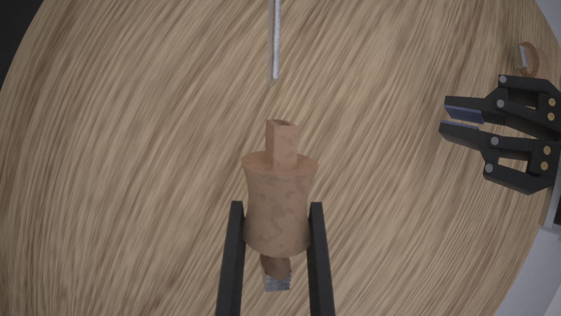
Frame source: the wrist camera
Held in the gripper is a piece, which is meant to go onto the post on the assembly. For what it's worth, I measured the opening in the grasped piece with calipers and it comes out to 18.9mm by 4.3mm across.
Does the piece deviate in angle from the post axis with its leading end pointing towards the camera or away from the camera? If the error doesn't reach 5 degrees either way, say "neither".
towards
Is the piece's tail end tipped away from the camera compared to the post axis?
yes
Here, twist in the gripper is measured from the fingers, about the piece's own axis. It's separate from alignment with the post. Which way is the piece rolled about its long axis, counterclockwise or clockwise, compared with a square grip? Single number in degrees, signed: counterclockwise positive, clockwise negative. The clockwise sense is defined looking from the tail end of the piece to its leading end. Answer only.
-10
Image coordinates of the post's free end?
x=272, y=83
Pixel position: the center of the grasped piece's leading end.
x=280, y=122
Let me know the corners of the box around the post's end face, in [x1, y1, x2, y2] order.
[265, 78, 279, 87]
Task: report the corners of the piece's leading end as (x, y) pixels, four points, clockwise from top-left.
x=265, y=119, x=285, y=119, x=299, y=126, x=274, y=125
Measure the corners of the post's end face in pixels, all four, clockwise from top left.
x=271, y=78, x=279, y=78, x=272, y=87, x=265, y=86
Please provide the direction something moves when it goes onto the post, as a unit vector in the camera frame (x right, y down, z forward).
[0.02, -0.99, -0.10]
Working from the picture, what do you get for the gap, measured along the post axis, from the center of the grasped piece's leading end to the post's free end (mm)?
14.5 mm
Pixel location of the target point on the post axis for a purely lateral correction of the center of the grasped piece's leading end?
x=271, y=122
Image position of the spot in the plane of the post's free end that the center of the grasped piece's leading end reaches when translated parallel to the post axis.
x=281, y=82
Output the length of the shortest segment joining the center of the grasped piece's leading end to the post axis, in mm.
3.6 mm
